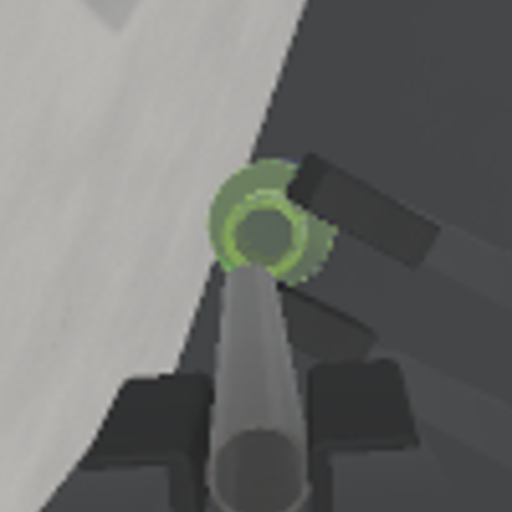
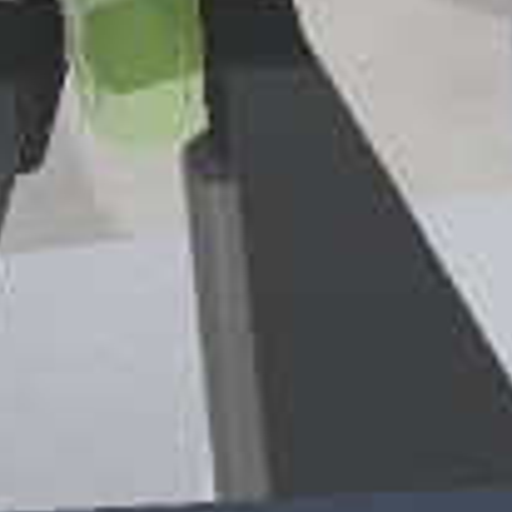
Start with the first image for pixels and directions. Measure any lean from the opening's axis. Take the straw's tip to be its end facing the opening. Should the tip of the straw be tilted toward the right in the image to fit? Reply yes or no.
yes
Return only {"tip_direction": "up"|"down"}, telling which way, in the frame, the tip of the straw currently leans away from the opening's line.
{"tip_direction": "up"}
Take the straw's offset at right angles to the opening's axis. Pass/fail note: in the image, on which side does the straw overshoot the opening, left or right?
Left
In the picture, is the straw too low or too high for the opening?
It's too low in the picture.
